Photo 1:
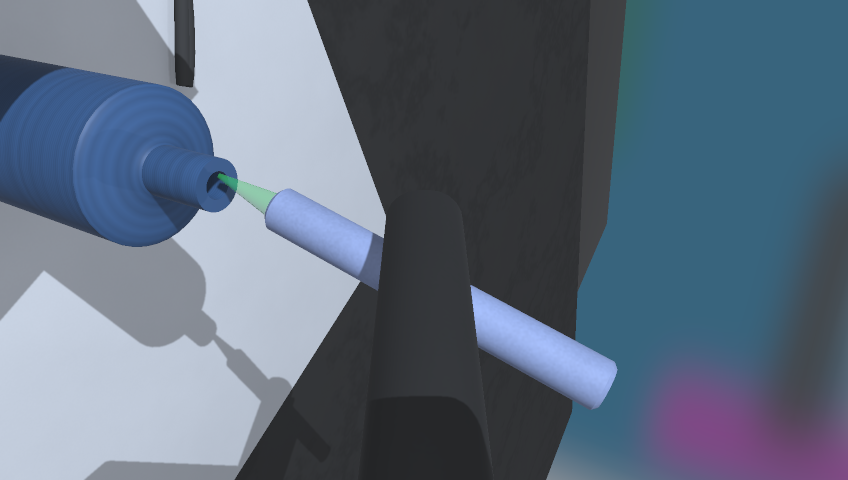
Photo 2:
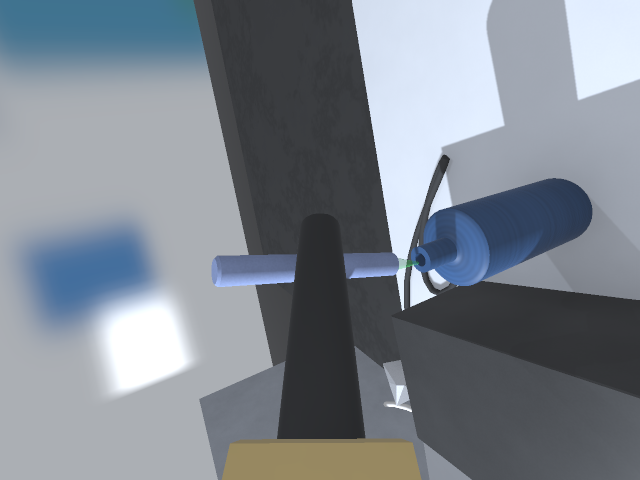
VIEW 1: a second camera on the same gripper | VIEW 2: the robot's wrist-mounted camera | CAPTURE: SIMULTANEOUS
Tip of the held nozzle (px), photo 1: (219, 175)
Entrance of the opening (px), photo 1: (217, 185)
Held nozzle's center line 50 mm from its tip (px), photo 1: (402, 276)
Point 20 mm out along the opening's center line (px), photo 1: (284, 203)
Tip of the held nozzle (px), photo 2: (418, 262)
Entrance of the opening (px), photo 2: (420, 259)
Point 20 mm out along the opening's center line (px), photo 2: (387, 271)
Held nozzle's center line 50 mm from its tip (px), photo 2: (331, 266)
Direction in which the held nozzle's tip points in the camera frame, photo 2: [0.86, 0.01, 0.52]
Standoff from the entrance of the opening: 0.3 mm
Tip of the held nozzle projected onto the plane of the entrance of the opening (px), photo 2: (418, 262)
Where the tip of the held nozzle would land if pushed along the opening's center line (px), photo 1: (218, 175)

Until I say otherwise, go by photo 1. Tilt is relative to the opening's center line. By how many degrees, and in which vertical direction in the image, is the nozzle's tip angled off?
12° up

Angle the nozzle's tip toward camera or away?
away

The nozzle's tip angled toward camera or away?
toward

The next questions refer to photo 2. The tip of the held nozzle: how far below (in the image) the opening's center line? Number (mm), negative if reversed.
1.1

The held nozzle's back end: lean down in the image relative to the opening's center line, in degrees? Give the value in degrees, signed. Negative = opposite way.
-12

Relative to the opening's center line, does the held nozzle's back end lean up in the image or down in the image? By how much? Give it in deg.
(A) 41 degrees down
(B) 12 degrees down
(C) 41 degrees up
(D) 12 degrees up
D
